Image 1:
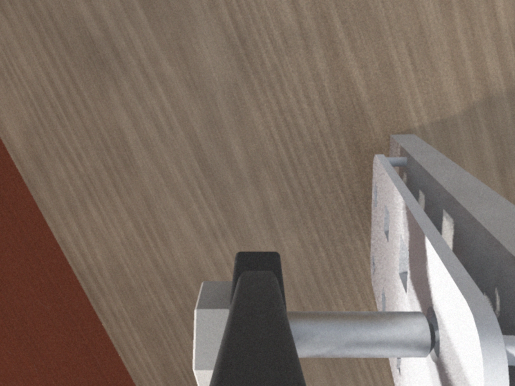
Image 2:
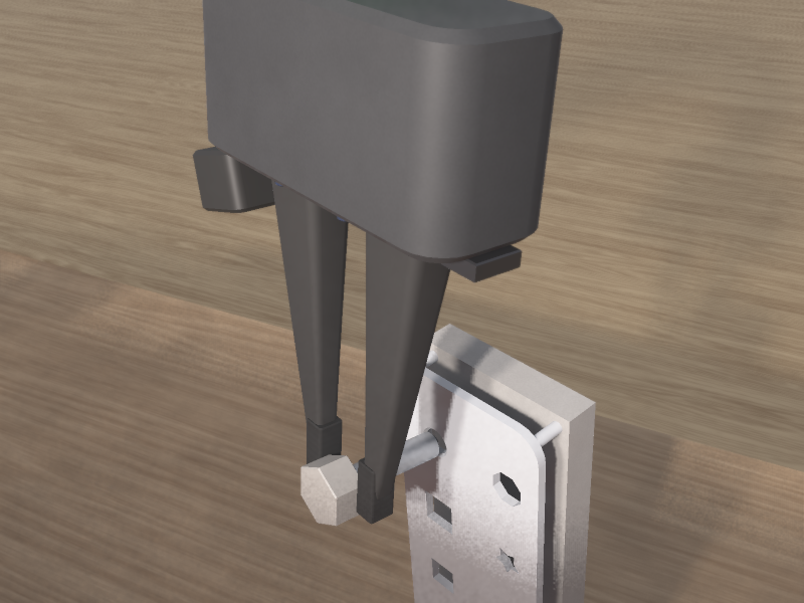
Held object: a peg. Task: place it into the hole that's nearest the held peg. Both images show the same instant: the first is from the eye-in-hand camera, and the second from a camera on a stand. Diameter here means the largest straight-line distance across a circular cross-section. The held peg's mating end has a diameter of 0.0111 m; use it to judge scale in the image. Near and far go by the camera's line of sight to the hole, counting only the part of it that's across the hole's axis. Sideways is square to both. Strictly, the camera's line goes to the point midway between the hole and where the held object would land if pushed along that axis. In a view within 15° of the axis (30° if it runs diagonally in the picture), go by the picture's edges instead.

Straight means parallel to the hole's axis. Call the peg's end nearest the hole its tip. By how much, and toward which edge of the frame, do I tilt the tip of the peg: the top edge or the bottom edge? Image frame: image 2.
8° toward the top edge
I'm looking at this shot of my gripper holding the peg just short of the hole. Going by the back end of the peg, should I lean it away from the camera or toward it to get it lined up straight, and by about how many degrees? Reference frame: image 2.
Away from the camera, 5°
